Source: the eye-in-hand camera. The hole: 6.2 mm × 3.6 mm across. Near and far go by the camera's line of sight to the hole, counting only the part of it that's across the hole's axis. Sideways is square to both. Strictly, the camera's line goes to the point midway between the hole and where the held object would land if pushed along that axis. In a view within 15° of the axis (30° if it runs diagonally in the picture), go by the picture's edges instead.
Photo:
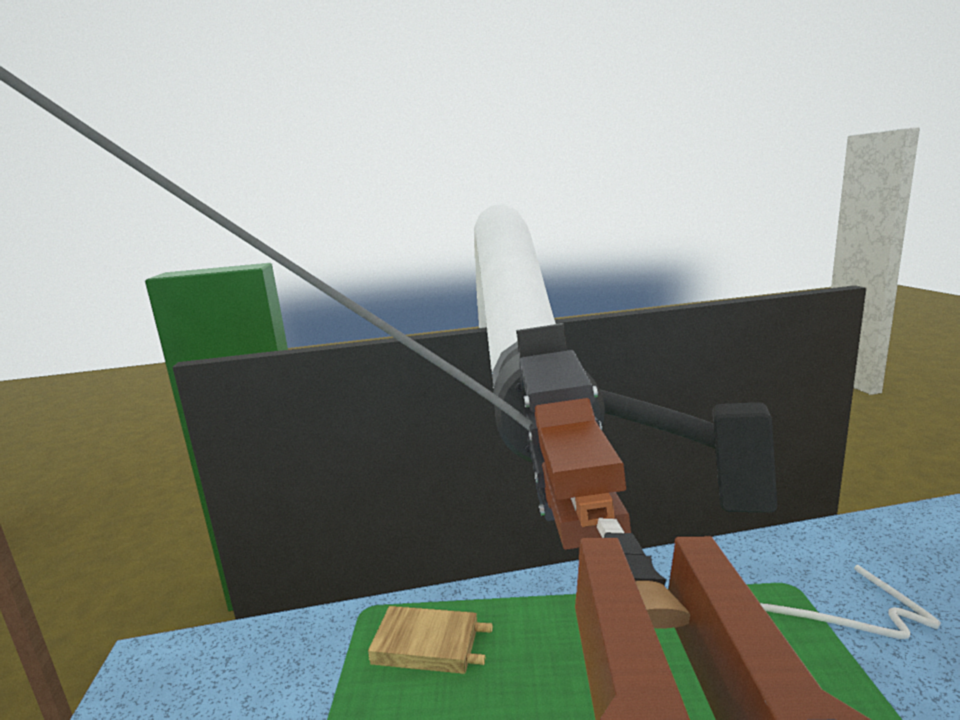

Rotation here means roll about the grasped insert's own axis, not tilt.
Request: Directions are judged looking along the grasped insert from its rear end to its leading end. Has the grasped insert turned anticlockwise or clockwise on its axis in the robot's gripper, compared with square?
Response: Clockwise
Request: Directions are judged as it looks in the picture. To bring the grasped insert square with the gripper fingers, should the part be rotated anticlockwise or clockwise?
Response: Anticlockwise
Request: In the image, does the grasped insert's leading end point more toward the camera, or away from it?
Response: Away
